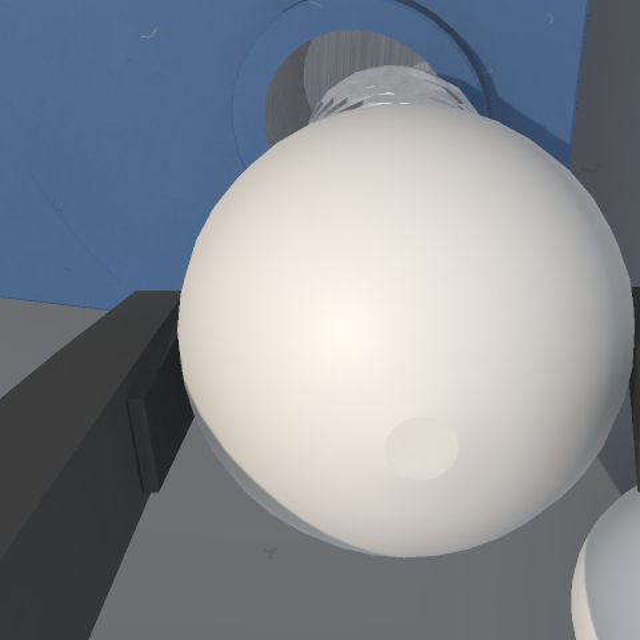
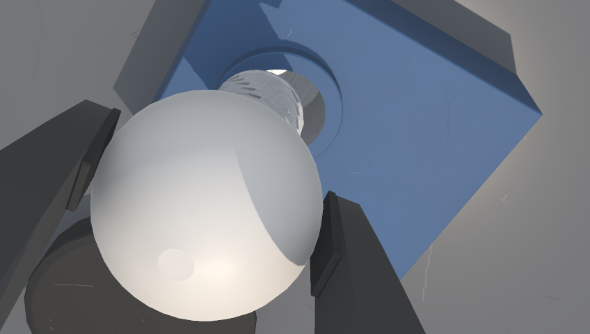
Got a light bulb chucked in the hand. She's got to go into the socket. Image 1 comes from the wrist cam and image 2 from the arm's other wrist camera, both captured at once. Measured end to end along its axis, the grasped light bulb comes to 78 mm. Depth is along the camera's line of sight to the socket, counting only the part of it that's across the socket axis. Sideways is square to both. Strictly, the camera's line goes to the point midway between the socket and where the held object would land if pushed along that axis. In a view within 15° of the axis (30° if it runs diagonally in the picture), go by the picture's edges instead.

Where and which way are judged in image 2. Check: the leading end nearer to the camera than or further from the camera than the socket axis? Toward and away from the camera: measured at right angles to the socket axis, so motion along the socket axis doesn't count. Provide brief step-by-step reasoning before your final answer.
Image 2: leading end at (258, 112), socket at (277, 113)
Image 1: leading end at (394, 150), socket at (359, 125)
Let g be the gap along the axis, d the offset away from image 2's camera, and s the offset to the right in image 2
s ≈ -5.3 mm
In image 2 it looks -0.1 mm out along the axis: 0.46 g + 0.89 d + 0.03 s = -0.1
In image 1 it looks 0.1 mm out along the axis: 0.32 g - 0.54 d + 0.78 s = 0.1
Solving: g = 7.1 mm, d = -3.6 mm
Answer: nearer

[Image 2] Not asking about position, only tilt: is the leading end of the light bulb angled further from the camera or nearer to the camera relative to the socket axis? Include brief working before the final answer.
Leading end at (258, 112)
50 mm back along its center line: (215, 193)
If it were straight, that would be at (249, 220)
The difference has a component of 22.6 px nearer to the camera
At about 3.84 px/mm, that's 22.6 / 3.84 = 5.9 mm
Its rear end leans asin(5.9 / 50) = 7° that way, so its leading end points further from the camera
Answer: further

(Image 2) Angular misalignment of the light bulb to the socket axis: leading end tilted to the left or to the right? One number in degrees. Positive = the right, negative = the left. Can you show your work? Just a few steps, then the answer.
Leading end at (258, 112)
50 mm back along its center line: (215, 193)
If it were straight, that would be at (249, 220)
The difference has a component of 35.9 px to the left
At about 4.71 px/mm, that's 35.9 / 4.71 = 7.6 mm
Its rear end leans asin(7.6 / 50) = 9° that way, so its leading end points to the right
Answer: 9

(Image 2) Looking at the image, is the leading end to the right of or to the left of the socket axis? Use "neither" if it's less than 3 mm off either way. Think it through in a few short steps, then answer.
Leading end at (258, 112), socket at (277, 113)
Gap along the axis ≈ 7.0 mm
Pushed straight in, it lands at (259, 101)
Its miss has a component of 18.6 px to the left
Scale that way ≈ 3.5 px/mm
Offset = 18.6 / 3.5 = 5.3 mm
Answer: left
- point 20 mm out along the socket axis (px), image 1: (331, 165)
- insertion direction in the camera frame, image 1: [0.04, -0.40, 0.92]
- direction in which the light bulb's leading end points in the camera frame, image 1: [-0.15, -0.45, 0.88]
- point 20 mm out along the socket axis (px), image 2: (276, 149)
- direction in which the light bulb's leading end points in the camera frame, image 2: [0.14, -0.41, 0.90]
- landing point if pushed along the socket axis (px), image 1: (402, 136)
